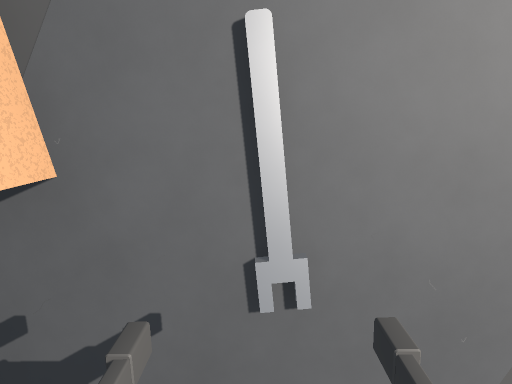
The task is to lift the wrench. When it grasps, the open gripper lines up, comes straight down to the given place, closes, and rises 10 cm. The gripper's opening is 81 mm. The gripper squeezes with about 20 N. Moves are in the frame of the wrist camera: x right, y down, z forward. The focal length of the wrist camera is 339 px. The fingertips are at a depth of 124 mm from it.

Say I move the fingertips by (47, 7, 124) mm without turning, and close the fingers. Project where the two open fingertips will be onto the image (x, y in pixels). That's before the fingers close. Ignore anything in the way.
(268, 273) and (379, 271)

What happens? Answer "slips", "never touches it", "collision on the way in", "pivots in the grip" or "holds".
collision on the way in

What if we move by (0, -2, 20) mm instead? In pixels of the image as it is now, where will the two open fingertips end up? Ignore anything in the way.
(165, 313) and (357, 309)

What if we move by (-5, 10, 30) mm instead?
(160, 330) and (338, 327)

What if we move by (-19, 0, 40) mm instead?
(137, 301) and (305, 298)

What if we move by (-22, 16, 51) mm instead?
(140, 324) and (297, 322)
